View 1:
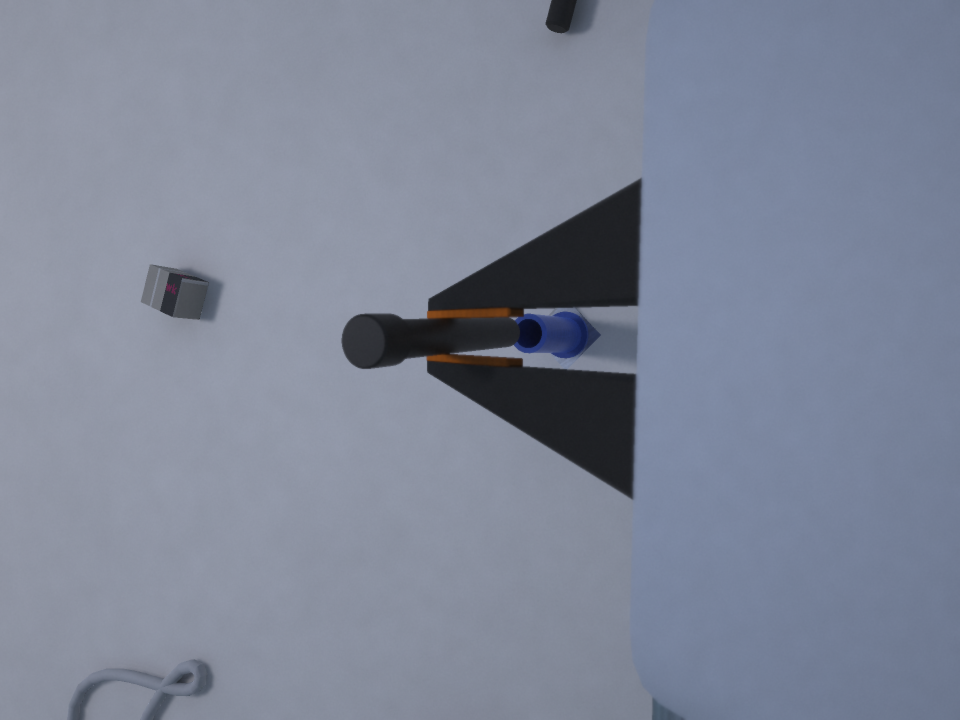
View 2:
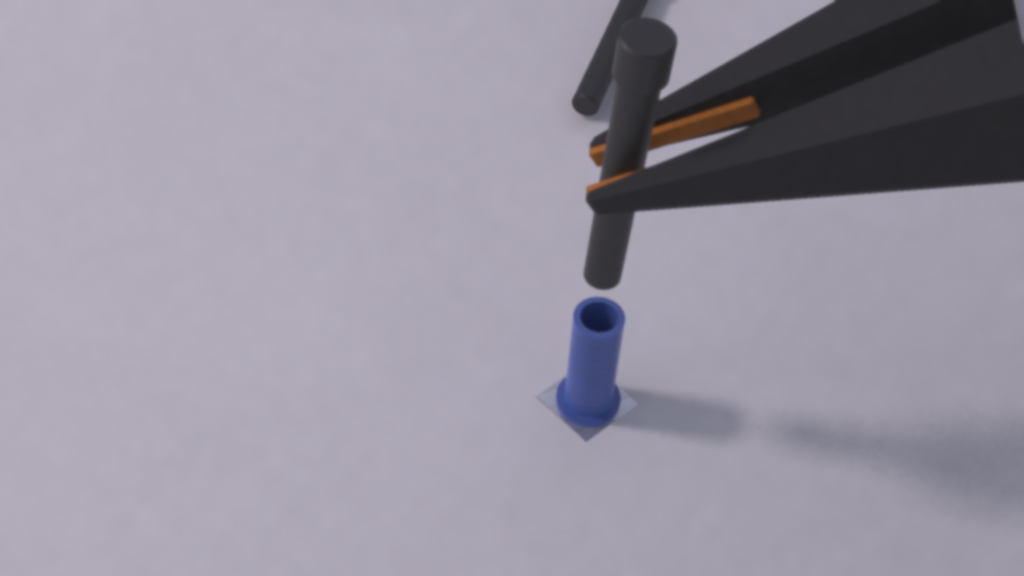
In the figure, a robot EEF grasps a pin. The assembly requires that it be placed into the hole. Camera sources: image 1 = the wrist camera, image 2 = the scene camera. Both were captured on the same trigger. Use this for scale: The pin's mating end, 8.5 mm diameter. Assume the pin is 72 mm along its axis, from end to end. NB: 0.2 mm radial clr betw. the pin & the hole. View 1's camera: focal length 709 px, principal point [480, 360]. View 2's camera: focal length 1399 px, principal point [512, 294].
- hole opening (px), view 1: [528, 333]
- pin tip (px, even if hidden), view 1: [507, 332]
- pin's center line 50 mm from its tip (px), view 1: [420, 337]
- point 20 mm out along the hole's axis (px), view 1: [500, 332]
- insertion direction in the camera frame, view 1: [0.45, -0.02, 0.89]
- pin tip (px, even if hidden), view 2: [601, 277]
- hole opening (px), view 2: [599, 317]
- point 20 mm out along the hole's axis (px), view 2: [606, 260]
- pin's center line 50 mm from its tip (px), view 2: [631, 121]
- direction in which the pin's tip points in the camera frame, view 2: [-0.06, 0.59, 0.80]
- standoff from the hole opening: 14.1 mm
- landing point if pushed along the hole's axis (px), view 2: [596, 316]
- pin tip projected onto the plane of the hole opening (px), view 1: [526, 332]

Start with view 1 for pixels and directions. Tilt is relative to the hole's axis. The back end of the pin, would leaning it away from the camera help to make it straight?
Yes

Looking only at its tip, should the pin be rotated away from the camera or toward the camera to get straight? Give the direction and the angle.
Toward the camera, 2°

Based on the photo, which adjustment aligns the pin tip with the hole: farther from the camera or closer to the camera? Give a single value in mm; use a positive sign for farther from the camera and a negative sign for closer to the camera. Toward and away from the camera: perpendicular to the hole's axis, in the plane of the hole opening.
-0.6

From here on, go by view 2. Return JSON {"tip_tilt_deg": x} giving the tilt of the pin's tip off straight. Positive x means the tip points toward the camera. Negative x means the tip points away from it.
{"tip_tilt_deg": -2}

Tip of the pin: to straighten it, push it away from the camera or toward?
Toward
